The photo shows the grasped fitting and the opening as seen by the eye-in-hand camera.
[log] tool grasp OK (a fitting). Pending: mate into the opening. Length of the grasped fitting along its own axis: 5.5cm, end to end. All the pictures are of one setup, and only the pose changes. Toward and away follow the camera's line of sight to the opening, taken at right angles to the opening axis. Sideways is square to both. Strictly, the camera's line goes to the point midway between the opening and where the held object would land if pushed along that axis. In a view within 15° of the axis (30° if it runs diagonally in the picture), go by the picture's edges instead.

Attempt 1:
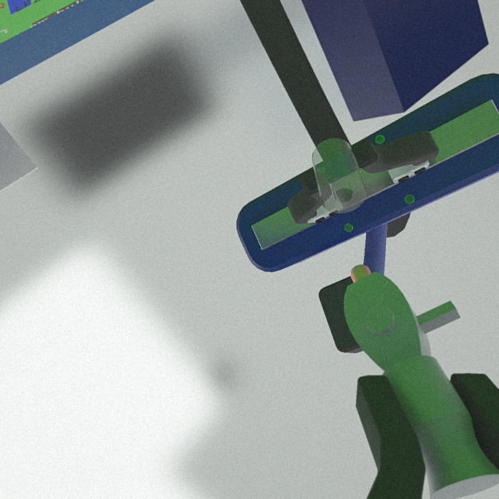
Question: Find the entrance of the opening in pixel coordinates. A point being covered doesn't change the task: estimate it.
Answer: (343, 195)
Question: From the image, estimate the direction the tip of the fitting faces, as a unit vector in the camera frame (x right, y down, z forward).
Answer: [-0.15, -0.68, 0.72]

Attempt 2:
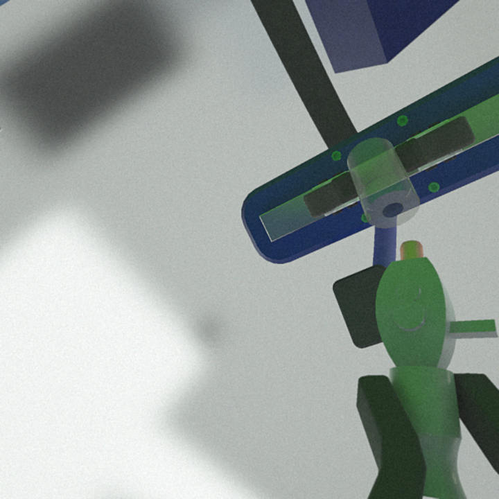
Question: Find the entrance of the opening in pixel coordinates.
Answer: (392, 210)
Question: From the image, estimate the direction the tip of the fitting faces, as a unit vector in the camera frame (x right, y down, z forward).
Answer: [0.12, -0.89, 0.44]

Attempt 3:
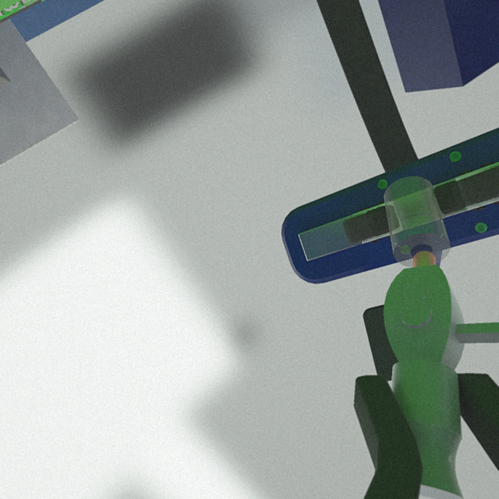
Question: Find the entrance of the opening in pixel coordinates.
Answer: (421, 251)
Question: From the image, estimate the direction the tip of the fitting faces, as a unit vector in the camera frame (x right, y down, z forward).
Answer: [0.25, -0.80, 0.55]

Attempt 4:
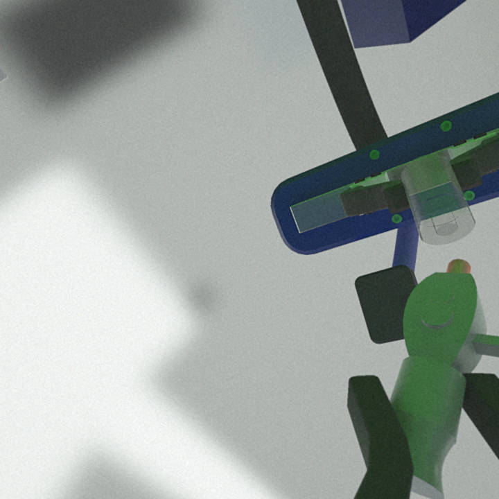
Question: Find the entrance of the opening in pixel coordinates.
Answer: (447, 229)
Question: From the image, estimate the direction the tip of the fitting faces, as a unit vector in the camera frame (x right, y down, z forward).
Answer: [0.46, -0.73, 0.50]
